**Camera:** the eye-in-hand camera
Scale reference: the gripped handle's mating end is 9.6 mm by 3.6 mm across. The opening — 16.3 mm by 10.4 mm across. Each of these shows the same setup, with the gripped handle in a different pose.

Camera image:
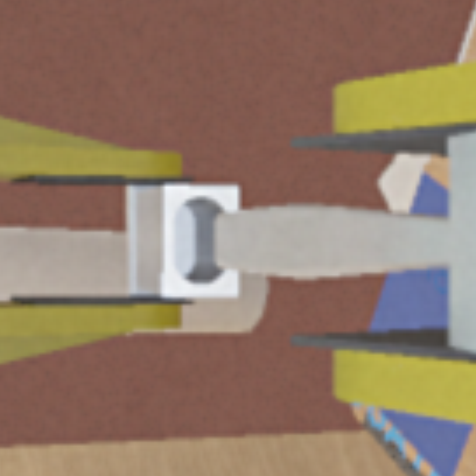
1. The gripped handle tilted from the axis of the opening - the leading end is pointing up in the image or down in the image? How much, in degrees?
0°
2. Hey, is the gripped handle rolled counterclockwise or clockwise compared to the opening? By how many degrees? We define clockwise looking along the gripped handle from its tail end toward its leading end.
0°

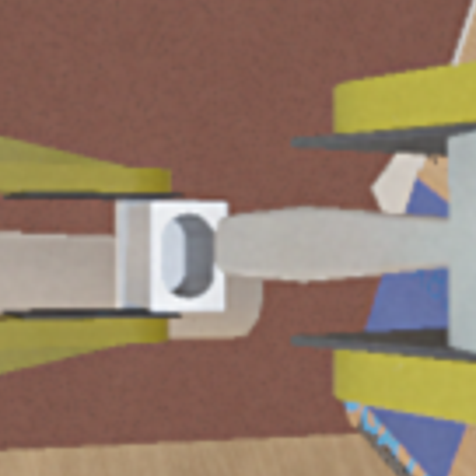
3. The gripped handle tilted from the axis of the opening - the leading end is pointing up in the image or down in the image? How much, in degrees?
0°
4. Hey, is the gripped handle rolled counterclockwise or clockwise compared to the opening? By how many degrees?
0°

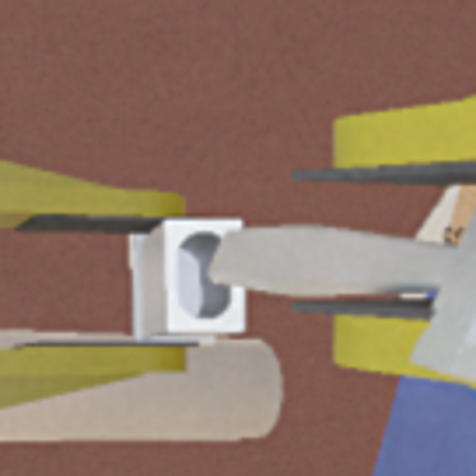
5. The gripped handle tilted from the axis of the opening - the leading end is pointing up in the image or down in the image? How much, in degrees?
up, 6°
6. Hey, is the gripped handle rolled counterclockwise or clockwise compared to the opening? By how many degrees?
clockwise, 25°

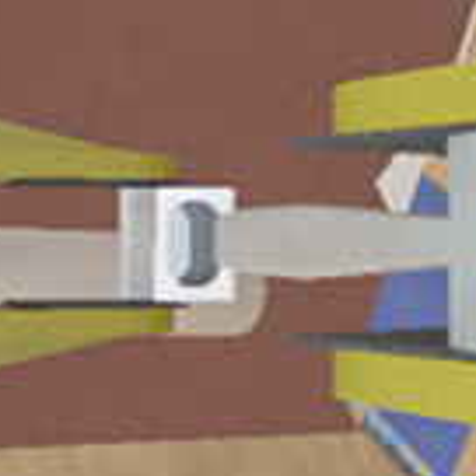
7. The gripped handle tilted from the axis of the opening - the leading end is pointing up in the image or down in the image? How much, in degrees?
0°
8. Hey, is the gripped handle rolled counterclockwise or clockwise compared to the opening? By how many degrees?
0°

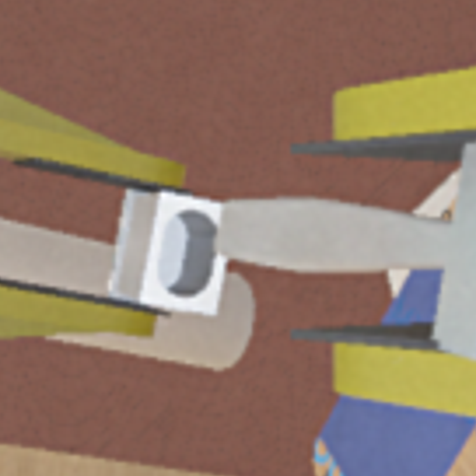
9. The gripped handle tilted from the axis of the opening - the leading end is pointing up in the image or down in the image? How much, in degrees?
up, 1°
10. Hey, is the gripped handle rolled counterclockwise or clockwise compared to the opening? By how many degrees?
counterclockwise, 1°

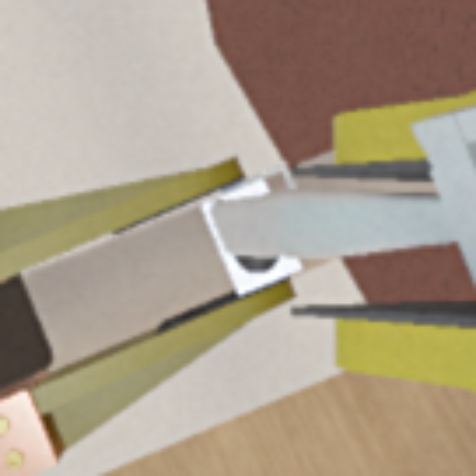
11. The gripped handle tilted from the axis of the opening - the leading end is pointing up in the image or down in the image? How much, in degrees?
down, 6°
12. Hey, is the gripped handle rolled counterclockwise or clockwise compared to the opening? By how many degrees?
clockwise, 1°

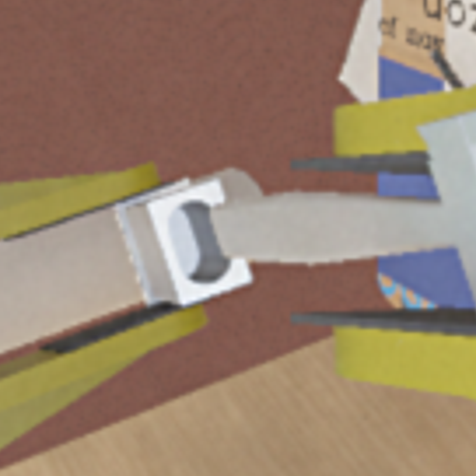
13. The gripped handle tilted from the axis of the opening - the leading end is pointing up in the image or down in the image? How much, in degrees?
0°
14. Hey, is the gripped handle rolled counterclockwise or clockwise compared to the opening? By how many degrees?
0°
